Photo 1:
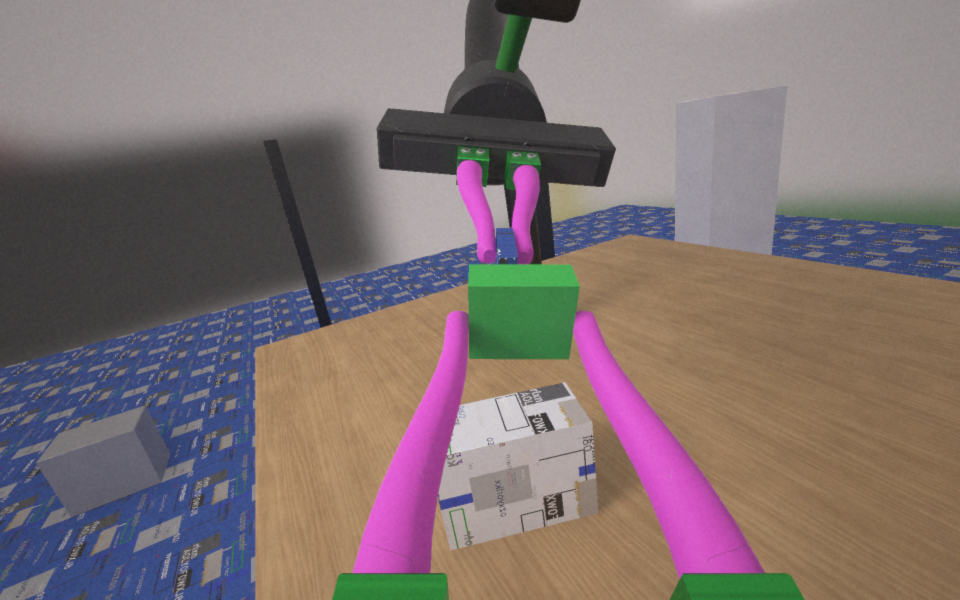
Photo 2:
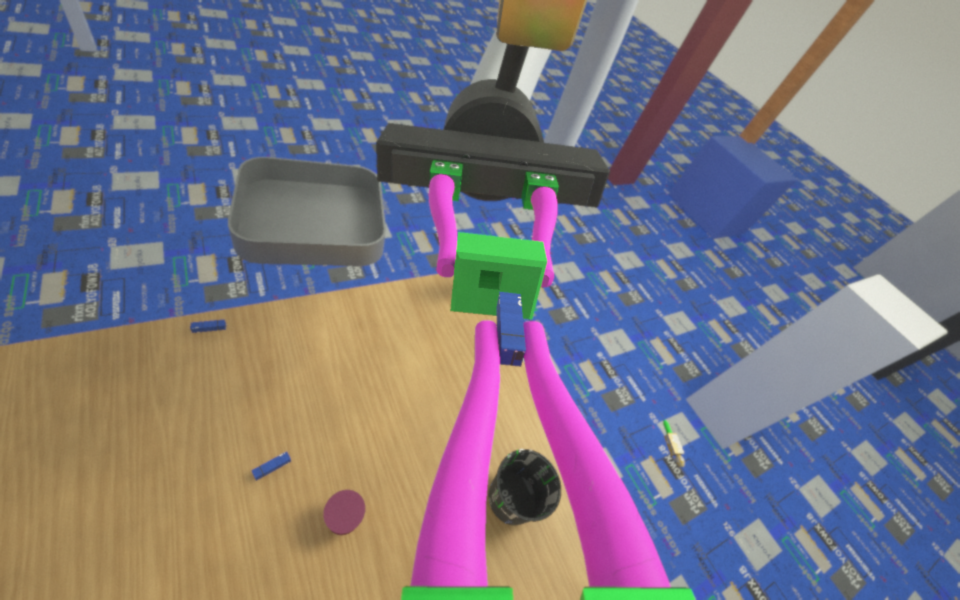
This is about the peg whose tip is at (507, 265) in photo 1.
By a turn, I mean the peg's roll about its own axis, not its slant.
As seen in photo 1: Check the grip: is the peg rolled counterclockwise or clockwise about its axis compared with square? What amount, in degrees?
6° counterclockwise
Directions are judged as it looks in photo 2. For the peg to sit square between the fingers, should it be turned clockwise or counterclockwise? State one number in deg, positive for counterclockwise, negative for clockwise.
6
